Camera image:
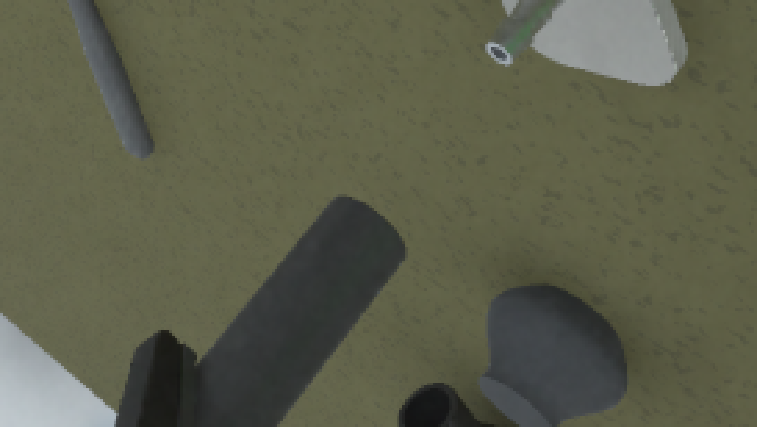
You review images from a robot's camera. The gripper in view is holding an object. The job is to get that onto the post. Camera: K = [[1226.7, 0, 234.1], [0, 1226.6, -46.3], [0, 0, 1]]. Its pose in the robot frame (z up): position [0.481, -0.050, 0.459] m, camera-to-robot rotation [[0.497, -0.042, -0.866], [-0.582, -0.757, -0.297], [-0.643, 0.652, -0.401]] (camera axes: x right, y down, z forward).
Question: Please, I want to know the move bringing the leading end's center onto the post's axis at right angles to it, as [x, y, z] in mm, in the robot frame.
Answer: [-2.5, -0.4, 0.0]

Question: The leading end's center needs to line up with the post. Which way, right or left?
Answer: Left

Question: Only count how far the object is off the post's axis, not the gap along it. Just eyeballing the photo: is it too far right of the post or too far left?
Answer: It's too far right.

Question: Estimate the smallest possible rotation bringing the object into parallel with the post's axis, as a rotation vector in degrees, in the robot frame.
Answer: [1, -3, 0]

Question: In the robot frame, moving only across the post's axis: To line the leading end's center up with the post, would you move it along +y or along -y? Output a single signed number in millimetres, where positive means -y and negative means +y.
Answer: 0.4

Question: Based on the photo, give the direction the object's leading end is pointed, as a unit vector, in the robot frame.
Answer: [-0.05, -0.02, -1.00]

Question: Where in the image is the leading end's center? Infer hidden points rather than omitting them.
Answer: [369, 226]

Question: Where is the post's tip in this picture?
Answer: [499, 53]

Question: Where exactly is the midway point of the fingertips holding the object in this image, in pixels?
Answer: [217, 393]

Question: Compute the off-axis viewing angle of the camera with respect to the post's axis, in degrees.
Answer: 62°

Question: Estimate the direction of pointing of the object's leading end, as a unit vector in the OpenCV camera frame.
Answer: [0.63, -0.64, 0.45]

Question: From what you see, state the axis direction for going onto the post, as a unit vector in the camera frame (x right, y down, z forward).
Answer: [0.64, -0.65, 0.40]

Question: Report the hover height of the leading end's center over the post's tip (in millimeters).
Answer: 29.2 mm

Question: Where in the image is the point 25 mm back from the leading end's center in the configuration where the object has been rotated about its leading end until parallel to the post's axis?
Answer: [228, 401]

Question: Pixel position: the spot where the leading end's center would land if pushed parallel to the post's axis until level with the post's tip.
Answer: [511, 52]

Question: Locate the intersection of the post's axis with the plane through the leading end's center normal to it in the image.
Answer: [359, 226]
